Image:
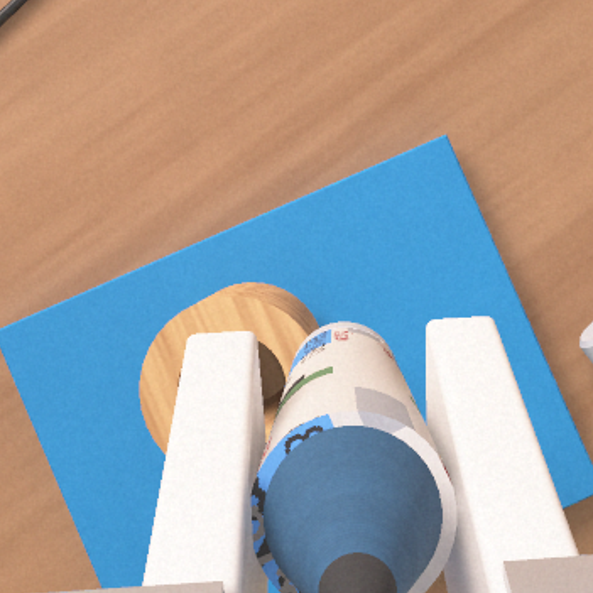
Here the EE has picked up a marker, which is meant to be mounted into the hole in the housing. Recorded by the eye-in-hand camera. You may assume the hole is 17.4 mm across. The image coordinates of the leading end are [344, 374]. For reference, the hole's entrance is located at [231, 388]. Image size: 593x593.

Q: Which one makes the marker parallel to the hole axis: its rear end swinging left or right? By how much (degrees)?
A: 1° right
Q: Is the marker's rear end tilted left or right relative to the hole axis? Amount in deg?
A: 1° left
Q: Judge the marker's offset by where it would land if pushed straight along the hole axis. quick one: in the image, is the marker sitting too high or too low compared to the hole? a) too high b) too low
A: a
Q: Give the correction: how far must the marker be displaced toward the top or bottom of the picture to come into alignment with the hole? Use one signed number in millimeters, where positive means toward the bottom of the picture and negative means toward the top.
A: +2.3 mm
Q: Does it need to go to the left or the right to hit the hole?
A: left
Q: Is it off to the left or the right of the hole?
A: right
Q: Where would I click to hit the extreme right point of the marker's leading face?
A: [390, 374]
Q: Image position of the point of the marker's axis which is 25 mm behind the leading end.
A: [346, 402]
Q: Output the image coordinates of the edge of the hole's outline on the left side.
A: [177, 388]
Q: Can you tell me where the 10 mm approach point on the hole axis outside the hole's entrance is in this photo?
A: [225, 399]
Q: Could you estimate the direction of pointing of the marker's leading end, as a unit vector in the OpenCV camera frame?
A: [-0.01, 0.04, 1.00]
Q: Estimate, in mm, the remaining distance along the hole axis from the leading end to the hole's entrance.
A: Unclear when looking along the axis: about 0 to 11 mm. A side view would settle it.
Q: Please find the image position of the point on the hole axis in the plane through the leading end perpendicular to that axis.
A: [231, 388]
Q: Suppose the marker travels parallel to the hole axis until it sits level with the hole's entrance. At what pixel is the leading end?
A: [344, 373]
